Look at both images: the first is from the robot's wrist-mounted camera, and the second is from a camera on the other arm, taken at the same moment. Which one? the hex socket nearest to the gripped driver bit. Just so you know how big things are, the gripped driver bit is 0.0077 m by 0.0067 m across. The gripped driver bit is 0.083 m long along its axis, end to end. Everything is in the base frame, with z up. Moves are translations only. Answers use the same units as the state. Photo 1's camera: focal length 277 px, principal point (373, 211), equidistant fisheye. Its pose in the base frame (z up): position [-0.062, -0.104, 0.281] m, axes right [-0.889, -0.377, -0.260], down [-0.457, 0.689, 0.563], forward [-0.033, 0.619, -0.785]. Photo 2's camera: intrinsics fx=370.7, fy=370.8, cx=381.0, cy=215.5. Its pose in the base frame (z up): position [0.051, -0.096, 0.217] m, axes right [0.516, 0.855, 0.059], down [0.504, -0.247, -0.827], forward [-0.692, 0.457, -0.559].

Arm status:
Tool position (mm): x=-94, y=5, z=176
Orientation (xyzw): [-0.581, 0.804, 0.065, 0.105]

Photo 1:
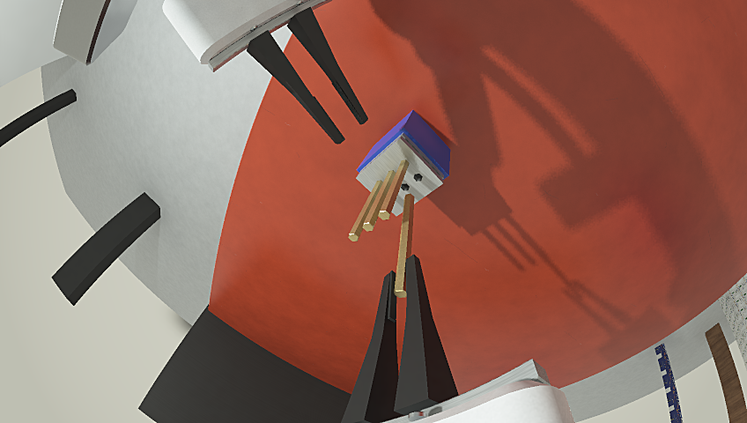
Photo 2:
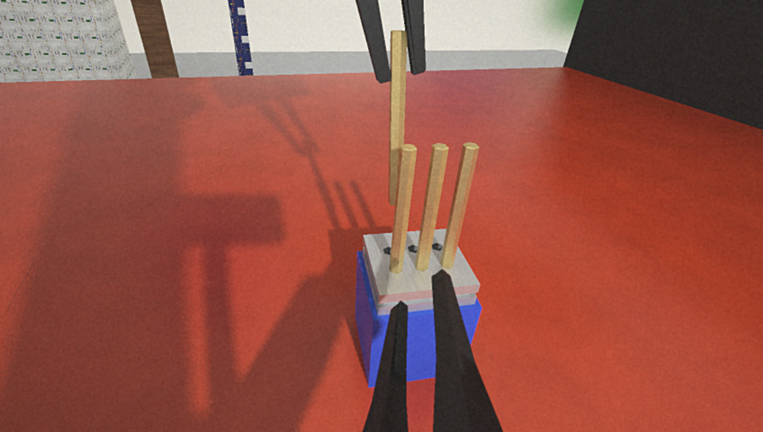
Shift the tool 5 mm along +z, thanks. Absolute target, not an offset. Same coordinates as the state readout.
x=-94, y=5, z=181
